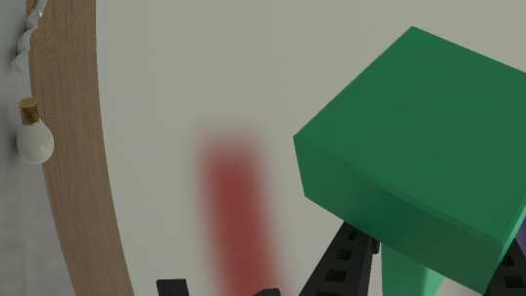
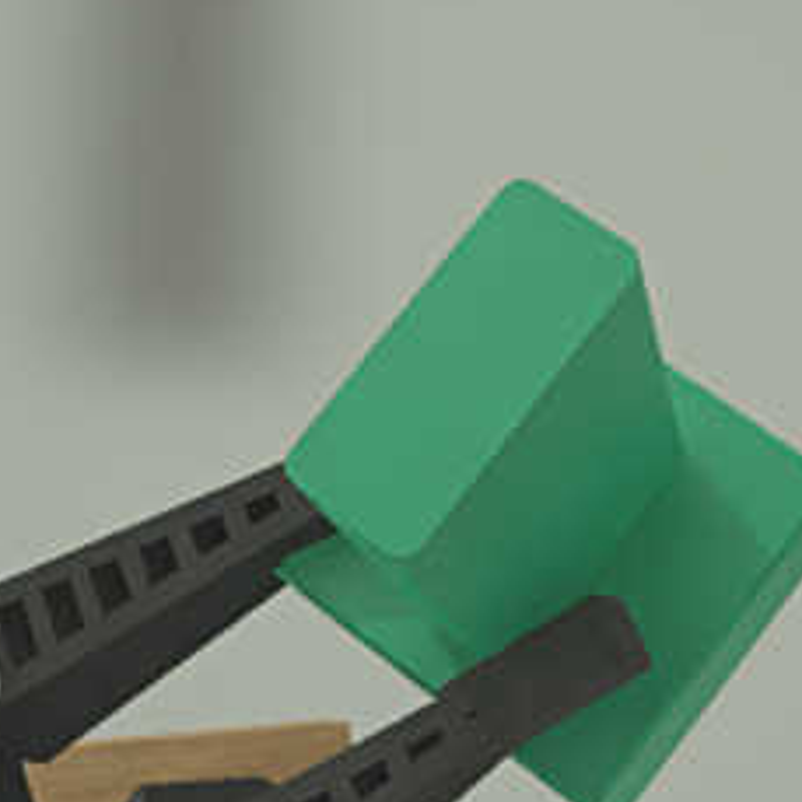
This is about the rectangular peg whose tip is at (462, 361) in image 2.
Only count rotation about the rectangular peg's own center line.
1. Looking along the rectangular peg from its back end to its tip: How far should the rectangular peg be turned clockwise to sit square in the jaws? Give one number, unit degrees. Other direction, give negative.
-28
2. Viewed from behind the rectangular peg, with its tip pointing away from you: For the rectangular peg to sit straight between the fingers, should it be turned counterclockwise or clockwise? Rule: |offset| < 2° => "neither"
counterclockwise
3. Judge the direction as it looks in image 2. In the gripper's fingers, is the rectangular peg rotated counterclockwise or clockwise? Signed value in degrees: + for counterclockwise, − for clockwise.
28
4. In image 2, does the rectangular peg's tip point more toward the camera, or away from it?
toward
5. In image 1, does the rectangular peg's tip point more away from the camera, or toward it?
away
